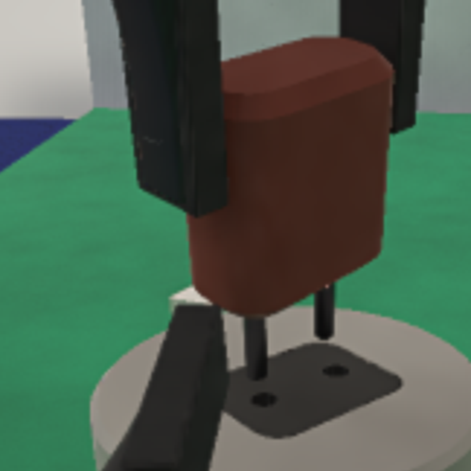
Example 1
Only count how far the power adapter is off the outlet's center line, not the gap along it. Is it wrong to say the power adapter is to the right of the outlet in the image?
Yes

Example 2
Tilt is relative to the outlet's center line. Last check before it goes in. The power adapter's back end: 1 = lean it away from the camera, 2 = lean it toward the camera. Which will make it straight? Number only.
1

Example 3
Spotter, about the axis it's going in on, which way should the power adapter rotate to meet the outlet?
Clockwise

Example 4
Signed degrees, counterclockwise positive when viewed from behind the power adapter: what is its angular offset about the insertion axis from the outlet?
+6
